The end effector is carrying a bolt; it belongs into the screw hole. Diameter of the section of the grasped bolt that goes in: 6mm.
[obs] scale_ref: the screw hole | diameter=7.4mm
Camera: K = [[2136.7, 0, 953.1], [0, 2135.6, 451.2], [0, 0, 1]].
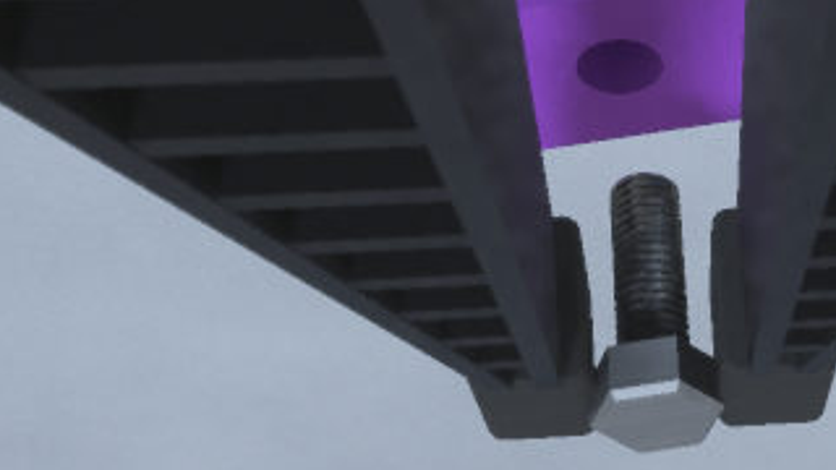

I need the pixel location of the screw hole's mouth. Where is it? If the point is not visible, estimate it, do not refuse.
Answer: (619, 67)

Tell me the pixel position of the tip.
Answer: (644, 192)

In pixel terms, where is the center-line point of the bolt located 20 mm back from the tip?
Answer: (656, 393)

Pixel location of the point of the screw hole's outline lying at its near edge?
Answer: (617, 39)

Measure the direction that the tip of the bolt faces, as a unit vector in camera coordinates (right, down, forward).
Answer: [-0.12, -0.85, 0.51]

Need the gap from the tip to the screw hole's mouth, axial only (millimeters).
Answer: 11.6 mm

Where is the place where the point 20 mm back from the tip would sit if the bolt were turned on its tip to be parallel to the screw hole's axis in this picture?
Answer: (657, 400)

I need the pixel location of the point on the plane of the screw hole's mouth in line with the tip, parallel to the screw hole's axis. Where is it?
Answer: (637, 81)

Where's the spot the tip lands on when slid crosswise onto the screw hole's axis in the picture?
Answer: (626, 179)

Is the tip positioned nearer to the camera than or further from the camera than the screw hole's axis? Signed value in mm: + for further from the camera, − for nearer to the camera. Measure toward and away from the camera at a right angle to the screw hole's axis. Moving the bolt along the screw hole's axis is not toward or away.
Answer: 2.1

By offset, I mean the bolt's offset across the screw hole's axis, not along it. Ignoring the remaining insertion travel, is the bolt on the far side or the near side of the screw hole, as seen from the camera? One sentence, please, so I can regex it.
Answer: It is on the far side.

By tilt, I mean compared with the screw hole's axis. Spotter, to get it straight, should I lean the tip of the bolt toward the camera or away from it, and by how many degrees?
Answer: Toward the camera, 3°

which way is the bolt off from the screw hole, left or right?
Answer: right

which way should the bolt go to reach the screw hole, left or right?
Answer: left
